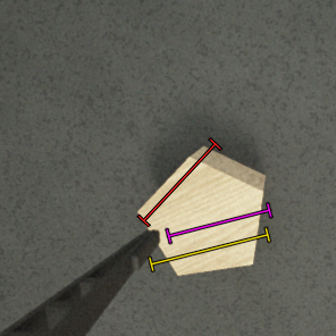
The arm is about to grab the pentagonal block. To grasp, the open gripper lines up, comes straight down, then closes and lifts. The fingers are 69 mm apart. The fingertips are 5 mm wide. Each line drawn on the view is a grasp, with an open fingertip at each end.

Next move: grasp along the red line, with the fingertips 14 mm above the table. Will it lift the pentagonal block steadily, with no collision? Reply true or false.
true
